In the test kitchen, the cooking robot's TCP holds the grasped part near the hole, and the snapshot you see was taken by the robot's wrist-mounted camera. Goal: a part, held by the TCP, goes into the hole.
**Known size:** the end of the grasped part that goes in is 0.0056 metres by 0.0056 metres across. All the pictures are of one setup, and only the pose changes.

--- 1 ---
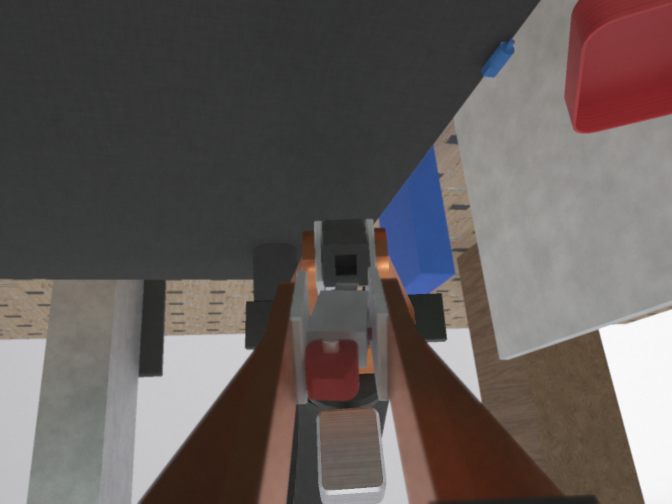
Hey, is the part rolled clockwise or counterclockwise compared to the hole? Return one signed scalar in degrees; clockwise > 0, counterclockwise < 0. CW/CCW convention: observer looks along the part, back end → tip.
0

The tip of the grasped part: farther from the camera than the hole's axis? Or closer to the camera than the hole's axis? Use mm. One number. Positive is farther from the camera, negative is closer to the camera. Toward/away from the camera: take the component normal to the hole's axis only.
3.2

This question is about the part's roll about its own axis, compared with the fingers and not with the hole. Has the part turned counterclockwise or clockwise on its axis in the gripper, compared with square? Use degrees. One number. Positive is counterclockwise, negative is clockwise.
0

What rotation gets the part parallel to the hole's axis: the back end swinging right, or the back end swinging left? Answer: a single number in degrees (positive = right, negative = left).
7
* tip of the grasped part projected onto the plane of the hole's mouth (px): (346, 276)

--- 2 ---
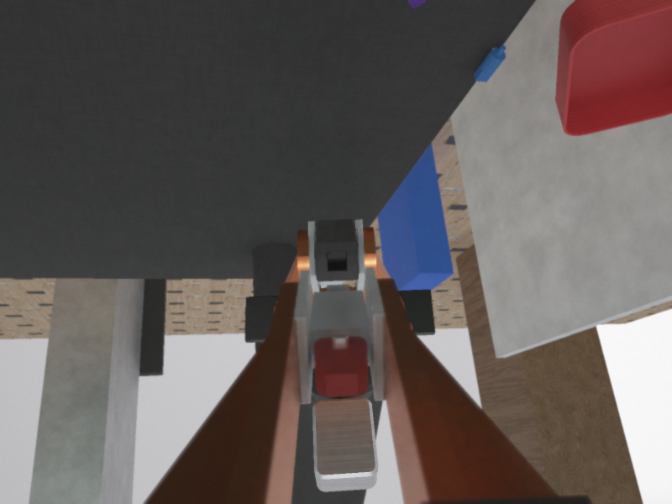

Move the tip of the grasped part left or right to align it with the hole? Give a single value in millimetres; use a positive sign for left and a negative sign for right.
0.0

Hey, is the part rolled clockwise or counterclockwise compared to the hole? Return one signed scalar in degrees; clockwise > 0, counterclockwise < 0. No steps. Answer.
0

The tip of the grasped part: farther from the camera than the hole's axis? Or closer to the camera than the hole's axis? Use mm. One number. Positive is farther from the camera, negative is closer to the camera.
0.0

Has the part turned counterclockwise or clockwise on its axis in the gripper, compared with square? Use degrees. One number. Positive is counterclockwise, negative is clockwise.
0

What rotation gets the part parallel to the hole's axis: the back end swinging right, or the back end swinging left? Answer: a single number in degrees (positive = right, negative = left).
0
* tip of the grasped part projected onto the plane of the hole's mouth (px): (336, 261)

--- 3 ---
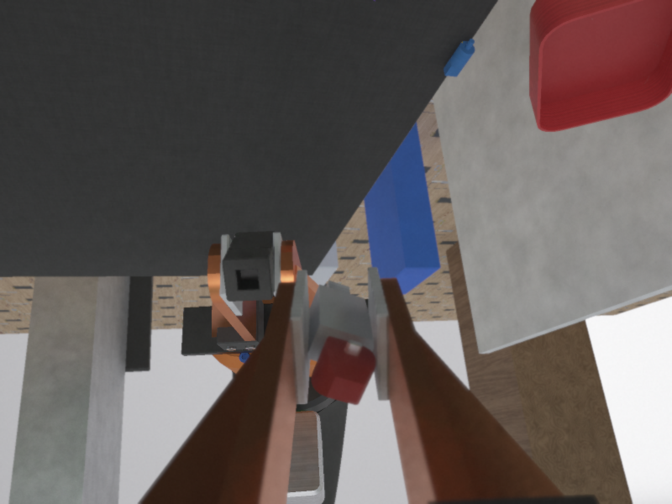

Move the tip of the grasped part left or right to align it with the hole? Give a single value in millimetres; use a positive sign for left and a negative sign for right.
23.4

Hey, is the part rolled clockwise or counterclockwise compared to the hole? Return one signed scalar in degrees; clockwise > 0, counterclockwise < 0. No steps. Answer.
23

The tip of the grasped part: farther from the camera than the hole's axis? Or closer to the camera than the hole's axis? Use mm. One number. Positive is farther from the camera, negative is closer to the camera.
-5.0

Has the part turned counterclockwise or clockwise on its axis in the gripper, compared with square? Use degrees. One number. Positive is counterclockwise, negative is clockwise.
-23

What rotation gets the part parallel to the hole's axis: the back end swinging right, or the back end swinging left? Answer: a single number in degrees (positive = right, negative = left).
-2
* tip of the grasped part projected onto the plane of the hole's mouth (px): (334, 275)

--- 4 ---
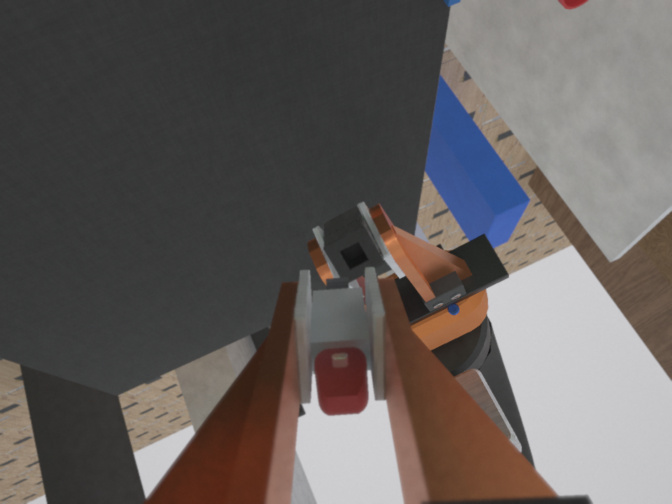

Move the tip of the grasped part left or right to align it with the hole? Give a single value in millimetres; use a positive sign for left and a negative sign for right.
-5.0

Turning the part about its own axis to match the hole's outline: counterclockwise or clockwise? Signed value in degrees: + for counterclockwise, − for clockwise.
25

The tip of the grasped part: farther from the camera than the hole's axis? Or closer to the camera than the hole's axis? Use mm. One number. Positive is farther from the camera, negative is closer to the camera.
3.5

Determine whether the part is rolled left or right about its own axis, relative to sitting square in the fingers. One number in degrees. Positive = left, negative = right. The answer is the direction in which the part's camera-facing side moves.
2
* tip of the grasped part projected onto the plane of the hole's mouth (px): (337, 269)

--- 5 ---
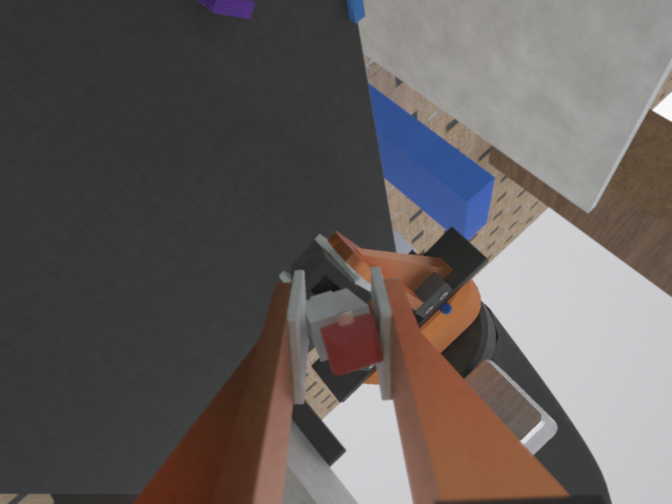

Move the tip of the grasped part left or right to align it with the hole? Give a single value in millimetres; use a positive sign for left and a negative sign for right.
-1.7

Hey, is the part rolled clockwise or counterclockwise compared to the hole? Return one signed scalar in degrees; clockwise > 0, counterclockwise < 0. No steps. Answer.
31

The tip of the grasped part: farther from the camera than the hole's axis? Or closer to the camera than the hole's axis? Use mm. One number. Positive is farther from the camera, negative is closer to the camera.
0.7

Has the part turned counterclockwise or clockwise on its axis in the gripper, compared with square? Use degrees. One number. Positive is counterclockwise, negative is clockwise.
13

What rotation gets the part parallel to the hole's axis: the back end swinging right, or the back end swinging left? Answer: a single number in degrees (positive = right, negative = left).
-6
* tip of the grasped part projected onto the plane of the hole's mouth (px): (320, 294)
